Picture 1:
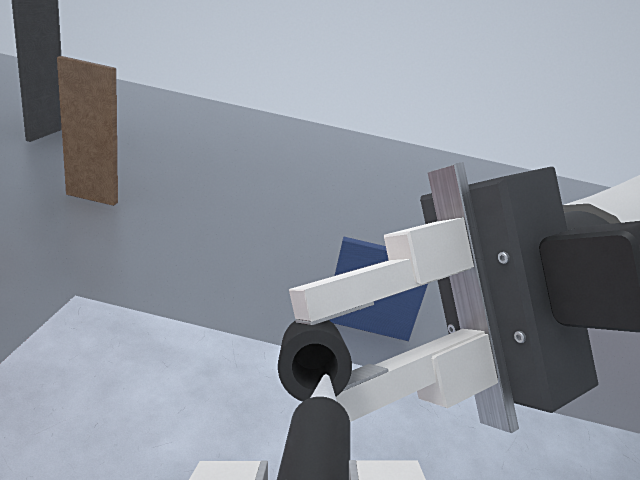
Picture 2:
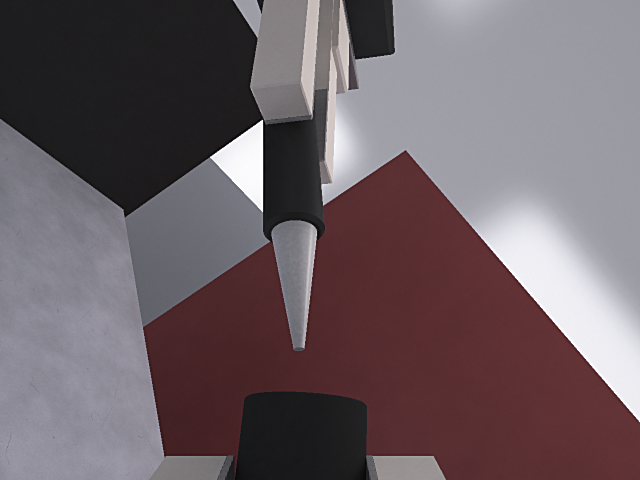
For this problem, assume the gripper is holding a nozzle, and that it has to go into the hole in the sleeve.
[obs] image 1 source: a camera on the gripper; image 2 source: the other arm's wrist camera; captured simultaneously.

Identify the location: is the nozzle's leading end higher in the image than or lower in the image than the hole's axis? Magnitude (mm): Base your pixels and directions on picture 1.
1 mm lower

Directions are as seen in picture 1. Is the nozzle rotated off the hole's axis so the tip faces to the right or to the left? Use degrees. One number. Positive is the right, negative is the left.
6

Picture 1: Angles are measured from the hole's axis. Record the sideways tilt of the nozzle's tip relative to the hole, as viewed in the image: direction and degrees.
Right, 6°

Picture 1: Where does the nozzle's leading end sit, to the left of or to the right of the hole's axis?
Right

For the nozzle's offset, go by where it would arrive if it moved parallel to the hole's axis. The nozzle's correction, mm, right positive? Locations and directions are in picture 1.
-3 mm

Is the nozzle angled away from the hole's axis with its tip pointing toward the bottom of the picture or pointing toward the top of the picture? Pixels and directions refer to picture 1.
Up

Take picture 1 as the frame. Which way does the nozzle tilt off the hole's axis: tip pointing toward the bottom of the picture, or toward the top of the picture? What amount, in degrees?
8 degrees up
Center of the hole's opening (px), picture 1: (315, 366)
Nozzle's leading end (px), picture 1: (326, 377)
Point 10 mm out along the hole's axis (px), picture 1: (315, 373)
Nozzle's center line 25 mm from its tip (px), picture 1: (321, 415)
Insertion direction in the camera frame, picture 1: [-0.04, 0.03, 1.00]
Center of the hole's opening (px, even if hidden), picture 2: (305, 401)
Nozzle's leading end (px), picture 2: (299, 349)
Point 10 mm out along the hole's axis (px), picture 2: (308, 353)
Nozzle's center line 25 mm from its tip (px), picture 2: (294, 248)
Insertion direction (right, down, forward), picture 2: [-0.05, 0.90, -0.44]
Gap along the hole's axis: 10 mm
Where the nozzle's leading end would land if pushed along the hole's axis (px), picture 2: (295, 399)
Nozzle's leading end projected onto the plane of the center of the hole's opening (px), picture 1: (324, 370)
